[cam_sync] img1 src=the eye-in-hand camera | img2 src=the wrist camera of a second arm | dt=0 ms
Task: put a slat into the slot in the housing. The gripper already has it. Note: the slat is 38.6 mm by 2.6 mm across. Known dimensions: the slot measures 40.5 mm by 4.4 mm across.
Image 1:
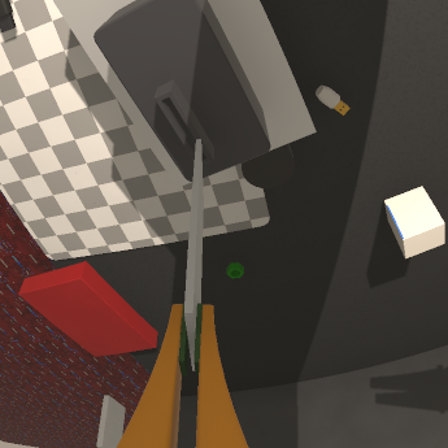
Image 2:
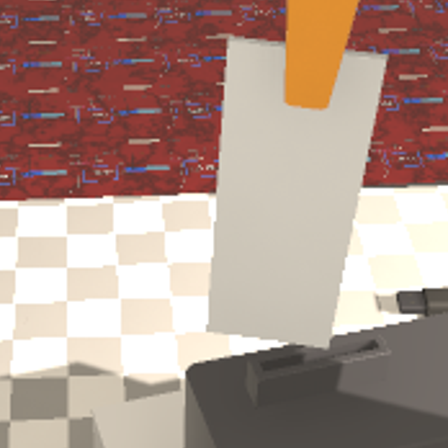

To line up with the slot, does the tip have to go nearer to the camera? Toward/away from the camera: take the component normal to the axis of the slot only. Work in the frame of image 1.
yes
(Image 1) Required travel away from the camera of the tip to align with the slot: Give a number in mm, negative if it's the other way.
-16.4
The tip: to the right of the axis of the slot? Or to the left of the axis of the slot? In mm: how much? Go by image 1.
9.7 mm right
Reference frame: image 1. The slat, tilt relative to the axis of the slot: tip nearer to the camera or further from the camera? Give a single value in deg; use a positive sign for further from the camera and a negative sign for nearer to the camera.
1
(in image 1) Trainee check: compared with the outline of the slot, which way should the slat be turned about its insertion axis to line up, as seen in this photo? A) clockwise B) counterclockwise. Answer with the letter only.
B
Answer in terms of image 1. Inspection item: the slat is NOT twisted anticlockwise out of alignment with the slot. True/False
True
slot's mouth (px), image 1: [184, 130]
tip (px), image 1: [200, 171]
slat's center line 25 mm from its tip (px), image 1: [198, 203]
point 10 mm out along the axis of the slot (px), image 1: [183, 140]
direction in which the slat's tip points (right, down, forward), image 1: [-0.02, -0.57, 0.82]
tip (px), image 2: [267, 337]
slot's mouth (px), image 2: [320, 355]
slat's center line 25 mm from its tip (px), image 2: [275, 277]
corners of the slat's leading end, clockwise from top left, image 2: [207, 326], [328, 343], [328, 349], [206, 332]
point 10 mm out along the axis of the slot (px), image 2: [323, 332]
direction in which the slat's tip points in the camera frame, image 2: [-0.03, 0.65, 0.76]
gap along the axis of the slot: 12.0 mm
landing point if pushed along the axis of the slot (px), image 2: [264, 364]
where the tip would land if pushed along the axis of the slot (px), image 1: [200, 158]
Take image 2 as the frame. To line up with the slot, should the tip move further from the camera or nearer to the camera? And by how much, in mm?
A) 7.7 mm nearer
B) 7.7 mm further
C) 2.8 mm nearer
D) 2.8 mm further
B
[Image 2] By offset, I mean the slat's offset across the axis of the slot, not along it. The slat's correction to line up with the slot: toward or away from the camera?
Away
